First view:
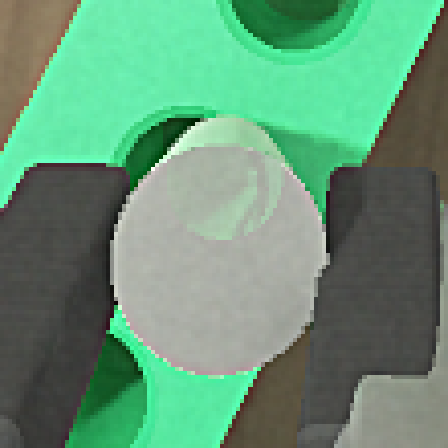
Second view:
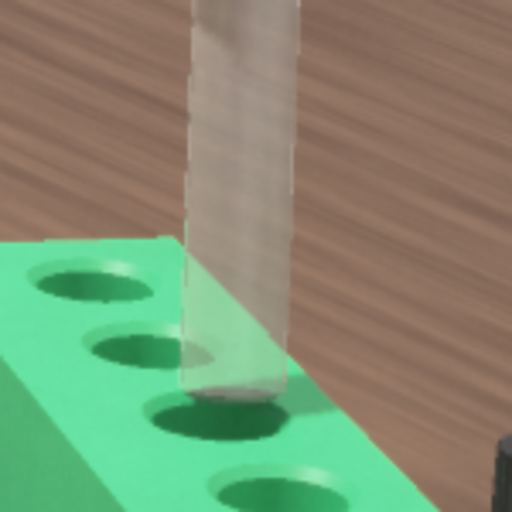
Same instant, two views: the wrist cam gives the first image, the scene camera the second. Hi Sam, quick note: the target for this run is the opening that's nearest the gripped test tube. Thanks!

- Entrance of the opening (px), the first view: (186, 189)
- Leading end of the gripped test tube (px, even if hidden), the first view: (224, 176)
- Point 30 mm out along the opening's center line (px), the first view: (149, 252)
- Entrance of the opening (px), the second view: (216, 415)
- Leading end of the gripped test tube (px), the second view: (232, 395)
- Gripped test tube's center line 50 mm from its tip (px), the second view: (244, 41)
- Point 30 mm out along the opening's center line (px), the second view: (231, 210)
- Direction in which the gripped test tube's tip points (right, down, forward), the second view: [-0.04, 1.00, 0.06]
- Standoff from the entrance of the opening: 1.3 mm
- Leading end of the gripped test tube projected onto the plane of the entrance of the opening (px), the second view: (231, 404)
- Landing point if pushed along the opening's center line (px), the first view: (225, 174)
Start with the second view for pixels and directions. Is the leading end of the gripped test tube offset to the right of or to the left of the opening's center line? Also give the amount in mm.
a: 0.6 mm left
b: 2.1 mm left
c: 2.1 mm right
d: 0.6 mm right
c
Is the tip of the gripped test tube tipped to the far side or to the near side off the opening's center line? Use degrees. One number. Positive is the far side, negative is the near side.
-10
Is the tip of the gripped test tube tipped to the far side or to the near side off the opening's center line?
Near side
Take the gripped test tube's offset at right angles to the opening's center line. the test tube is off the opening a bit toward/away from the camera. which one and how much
away, 5.0 mm
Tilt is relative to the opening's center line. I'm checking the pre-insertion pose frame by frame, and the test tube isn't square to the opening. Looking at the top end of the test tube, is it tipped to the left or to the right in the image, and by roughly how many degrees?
To the left, about 2°
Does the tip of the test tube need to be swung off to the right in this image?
No.
